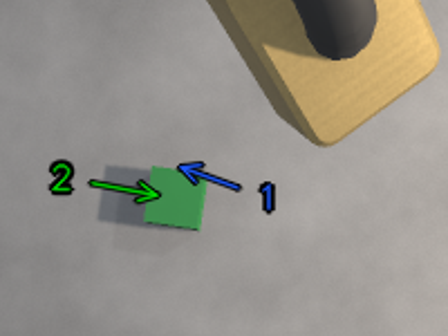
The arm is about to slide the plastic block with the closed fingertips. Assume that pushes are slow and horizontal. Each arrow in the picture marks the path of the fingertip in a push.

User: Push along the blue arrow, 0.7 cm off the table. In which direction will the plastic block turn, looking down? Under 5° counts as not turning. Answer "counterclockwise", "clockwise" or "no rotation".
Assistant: counterclockwise
